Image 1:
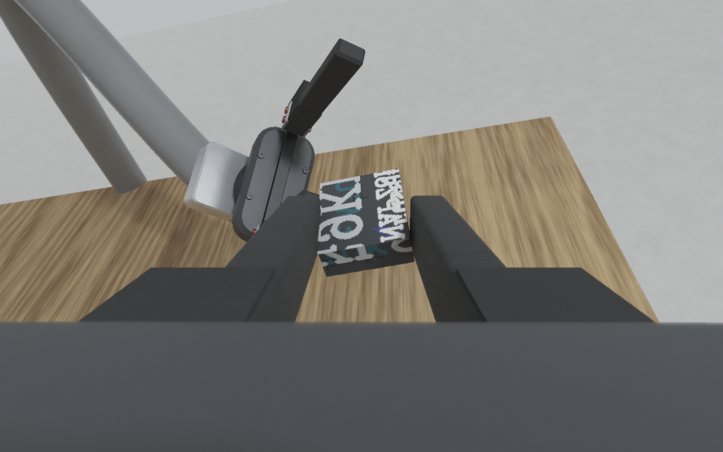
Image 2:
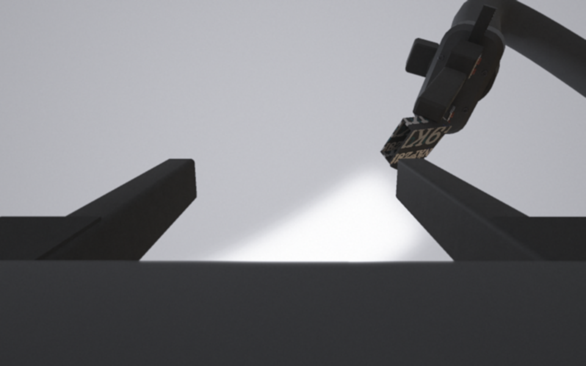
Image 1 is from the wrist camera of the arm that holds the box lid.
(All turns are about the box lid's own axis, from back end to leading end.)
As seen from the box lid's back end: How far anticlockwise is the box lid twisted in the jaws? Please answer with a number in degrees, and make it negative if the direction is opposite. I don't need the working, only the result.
11.5
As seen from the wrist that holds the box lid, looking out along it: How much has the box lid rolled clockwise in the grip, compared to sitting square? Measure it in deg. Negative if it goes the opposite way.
-11.5
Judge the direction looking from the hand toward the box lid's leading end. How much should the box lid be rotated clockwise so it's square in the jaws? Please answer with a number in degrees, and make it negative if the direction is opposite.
11.5
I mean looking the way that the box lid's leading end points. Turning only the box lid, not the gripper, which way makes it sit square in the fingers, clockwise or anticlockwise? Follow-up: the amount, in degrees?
11.5° clockwise
